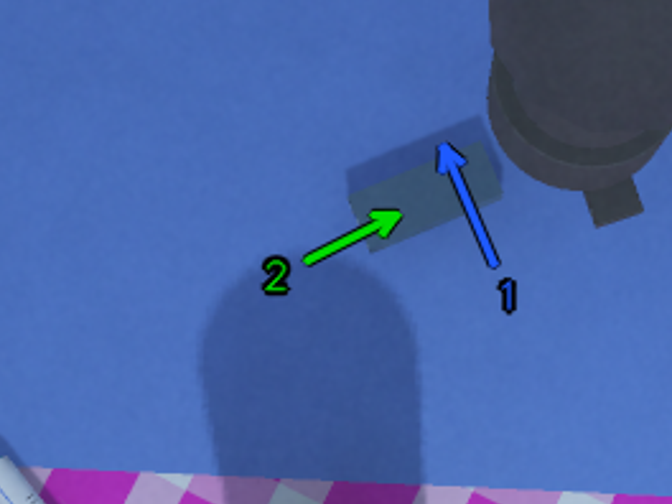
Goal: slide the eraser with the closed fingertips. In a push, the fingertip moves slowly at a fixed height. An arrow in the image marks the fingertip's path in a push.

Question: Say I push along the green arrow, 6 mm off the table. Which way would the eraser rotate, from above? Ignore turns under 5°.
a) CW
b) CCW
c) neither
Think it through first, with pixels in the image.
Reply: The push goes from [307, 260] to [396, 215].
In the image, it goes mostly right.
The center of mass is at [425, 197].
The push's line passes through the center of mass.
Pushing right, through the center of mass, slides it with almost no turn.
Answer: c
